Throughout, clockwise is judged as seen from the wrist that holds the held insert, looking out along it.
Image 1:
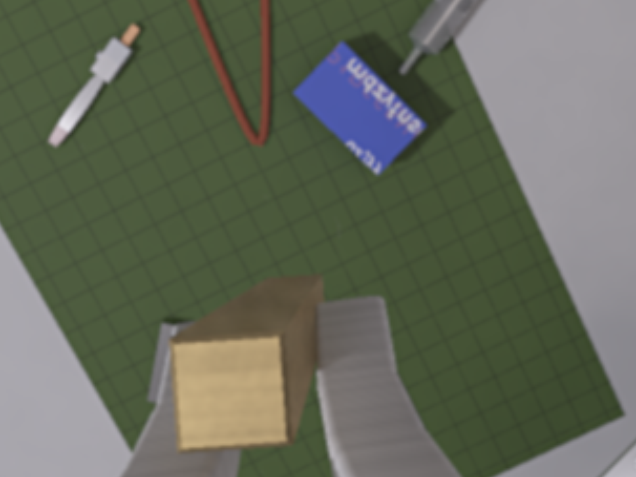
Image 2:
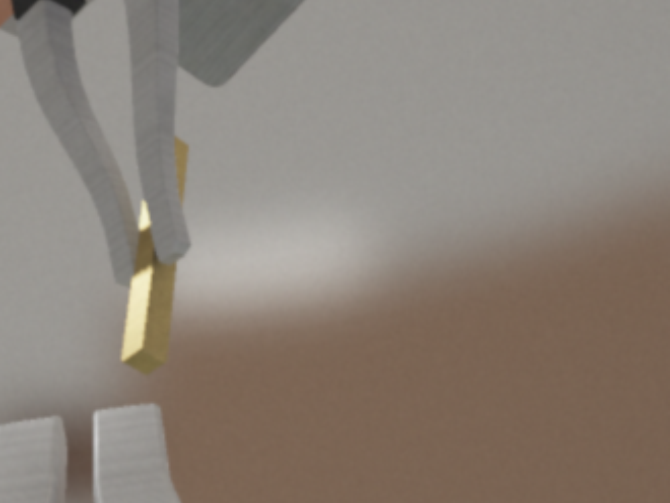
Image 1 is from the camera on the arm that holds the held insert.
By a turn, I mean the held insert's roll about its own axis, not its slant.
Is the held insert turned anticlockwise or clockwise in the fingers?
clockwise
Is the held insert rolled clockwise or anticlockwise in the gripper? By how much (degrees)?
4° clockwise
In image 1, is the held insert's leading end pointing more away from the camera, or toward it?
away
